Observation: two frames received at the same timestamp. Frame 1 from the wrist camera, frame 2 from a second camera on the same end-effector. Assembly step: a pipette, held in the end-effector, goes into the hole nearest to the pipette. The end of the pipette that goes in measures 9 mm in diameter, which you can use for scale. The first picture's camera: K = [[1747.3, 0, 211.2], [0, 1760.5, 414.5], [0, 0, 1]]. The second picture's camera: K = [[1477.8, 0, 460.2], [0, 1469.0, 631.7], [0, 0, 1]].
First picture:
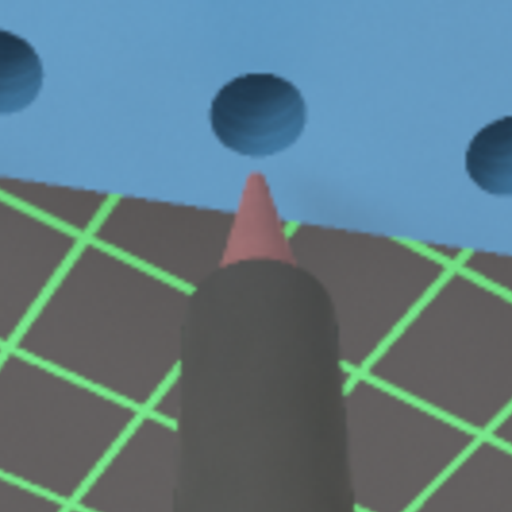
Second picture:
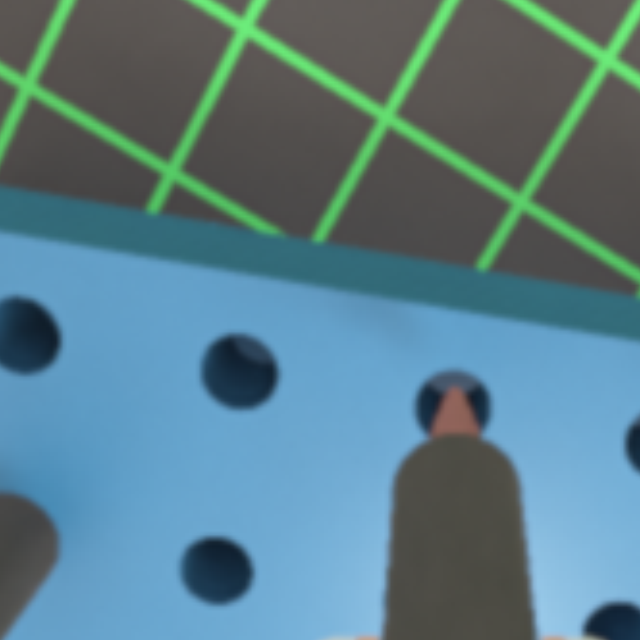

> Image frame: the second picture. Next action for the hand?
Swing the pipette's tail end 7° toward the top of the picture, pivoting on its tip. Shift the pipette 3 mm toward the bottom of the picture. Then guide it straight in.
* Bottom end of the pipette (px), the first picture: (256, 180)
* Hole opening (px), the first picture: (258, 115)
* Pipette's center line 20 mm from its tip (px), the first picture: (258, 286)
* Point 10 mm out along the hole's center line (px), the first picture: (260, 174)
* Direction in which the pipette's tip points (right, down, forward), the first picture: [0.01, -0.57, 0.82]
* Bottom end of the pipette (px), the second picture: (454, 394)
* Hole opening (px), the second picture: (453, 408)
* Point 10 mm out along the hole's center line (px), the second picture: (452, 430)
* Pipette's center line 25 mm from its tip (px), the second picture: (456, 486)
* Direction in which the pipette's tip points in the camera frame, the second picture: [-0.01, -0.51, 0.86]
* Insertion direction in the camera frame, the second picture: [0.00, -0.40, 0.92]
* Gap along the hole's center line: 6 mm
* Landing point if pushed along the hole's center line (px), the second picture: (455, 381)
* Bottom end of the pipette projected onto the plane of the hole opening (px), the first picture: (255, 144)
